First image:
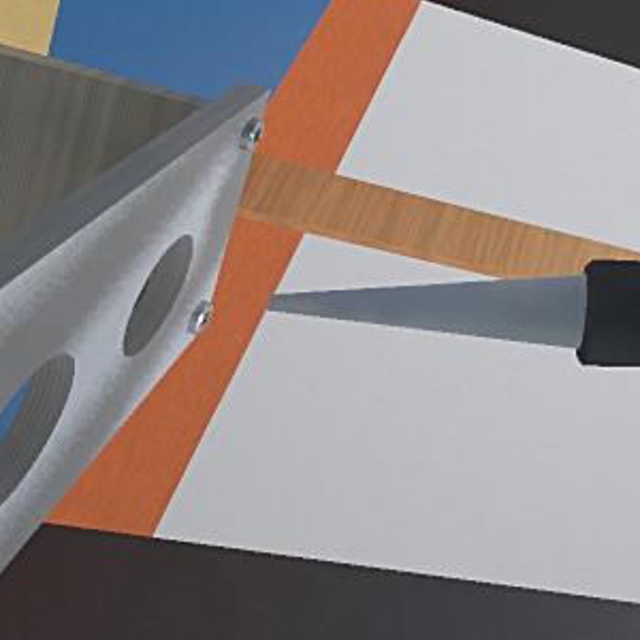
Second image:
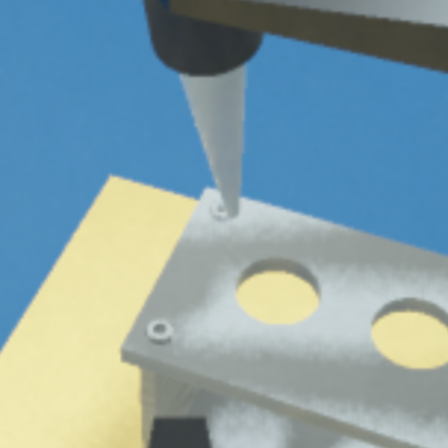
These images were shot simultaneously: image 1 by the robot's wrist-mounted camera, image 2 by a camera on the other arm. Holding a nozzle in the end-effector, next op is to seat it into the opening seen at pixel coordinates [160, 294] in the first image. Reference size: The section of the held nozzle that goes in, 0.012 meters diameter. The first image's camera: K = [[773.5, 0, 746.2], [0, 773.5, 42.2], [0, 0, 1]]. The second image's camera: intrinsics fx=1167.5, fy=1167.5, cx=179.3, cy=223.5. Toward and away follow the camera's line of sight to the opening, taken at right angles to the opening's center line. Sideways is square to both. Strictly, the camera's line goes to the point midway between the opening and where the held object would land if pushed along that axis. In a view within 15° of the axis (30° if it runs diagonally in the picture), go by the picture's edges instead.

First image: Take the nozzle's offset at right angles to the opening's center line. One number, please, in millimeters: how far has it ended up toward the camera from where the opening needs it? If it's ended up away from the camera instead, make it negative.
-12.7 mm
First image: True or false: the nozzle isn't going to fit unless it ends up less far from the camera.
True
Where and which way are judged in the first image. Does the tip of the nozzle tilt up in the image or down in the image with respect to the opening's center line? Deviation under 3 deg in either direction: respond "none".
Down
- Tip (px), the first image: [269, 302]
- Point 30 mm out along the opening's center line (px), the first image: [392, 342]
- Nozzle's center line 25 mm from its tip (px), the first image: [443, 307]
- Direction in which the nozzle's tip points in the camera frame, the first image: [-0.96, -0.12, -0.27]
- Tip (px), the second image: [233, 212]
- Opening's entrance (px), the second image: [278, 290]
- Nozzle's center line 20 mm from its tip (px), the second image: [223, 146]
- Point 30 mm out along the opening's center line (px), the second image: [289, 175]
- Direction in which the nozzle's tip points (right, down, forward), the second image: [0.12, 0.55, 0.83]
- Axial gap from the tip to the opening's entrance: 10.6 mm
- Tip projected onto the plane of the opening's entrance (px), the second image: [231, 251]
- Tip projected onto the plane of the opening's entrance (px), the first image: [192, 286]
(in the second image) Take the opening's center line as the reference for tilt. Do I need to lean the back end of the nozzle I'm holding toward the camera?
No.
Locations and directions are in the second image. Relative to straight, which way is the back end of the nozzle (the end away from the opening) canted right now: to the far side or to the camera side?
Camera side
